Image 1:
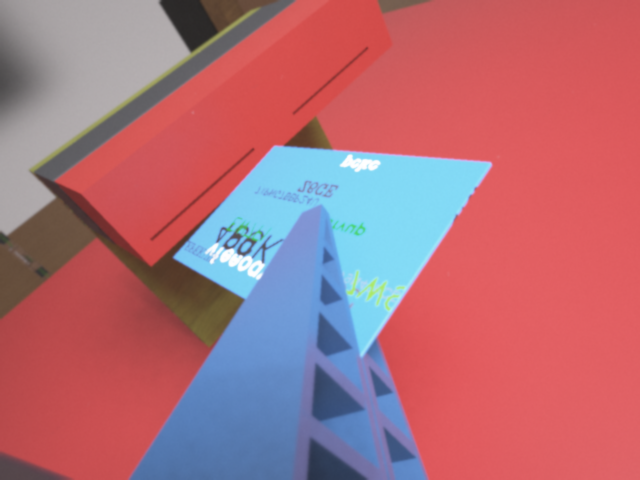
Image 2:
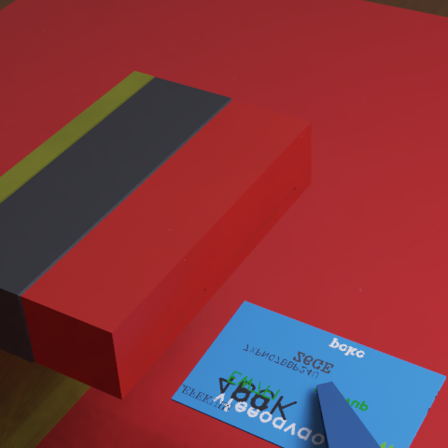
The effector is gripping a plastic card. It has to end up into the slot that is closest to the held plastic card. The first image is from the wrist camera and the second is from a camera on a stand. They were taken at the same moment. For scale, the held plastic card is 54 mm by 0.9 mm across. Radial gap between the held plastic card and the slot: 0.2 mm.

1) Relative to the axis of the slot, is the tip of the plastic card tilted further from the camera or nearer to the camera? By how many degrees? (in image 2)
0 degrees

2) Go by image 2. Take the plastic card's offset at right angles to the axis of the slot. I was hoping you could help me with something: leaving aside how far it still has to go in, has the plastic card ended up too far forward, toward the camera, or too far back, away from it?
forward

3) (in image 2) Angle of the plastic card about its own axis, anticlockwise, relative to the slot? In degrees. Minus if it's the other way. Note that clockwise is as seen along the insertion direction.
+6

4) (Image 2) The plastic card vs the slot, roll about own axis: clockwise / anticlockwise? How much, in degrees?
anticlockwise, 6 degrees
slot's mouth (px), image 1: (205, 191)
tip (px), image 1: (227, 199)
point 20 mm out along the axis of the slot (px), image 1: (231, 198)
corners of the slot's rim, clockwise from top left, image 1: (152, 236), (251, 149), (253, 151), (154, 239)
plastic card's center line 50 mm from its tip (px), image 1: (319, 224)
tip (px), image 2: (209, 348)
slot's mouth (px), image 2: (169, 330)
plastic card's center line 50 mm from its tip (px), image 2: (325, 395)
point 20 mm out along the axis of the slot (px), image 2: (212, 347)
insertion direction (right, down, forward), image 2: [-0.87, -0.28, 0.41]
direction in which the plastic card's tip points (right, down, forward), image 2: [-0.87, -0.28, 0.41]
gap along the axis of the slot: 19 mm
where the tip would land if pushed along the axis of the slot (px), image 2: (167, 331)
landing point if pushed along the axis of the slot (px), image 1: (202, 193)
